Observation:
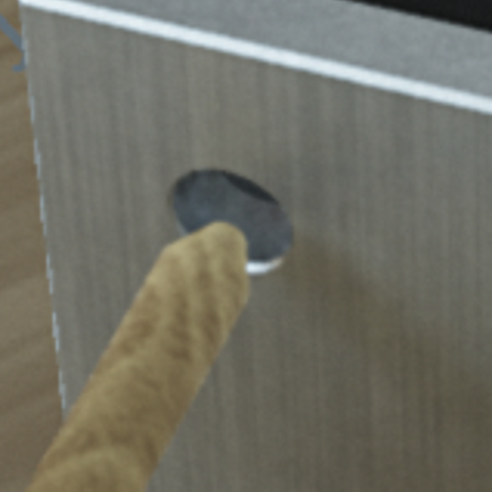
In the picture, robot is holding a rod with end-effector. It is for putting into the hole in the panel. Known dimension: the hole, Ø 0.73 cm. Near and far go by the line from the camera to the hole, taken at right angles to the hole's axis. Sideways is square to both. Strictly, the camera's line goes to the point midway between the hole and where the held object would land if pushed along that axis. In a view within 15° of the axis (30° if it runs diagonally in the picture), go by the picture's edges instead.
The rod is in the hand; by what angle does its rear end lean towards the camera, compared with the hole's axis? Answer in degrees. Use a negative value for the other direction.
1
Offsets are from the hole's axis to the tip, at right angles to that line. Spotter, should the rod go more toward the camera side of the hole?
No
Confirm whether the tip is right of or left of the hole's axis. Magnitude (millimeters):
0 mm
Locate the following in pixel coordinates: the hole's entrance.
(230, 220)
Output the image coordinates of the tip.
(226, 238)
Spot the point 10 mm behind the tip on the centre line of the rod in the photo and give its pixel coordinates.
(156, 362)
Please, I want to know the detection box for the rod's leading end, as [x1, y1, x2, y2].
[207, 222, 245, 253]
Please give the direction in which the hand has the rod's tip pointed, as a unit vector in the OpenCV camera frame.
[0.34, -0.54, 0.77]
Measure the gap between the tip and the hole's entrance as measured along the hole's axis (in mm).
2
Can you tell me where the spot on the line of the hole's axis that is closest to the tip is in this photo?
(216, 244)
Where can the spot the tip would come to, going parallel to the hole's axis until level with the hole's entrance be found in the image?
(239, 213)
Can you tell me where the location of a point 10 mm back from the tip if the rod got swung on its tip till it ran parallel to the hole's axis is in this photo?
(157, 364)
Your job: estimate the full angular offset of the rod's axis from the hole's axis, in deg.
1
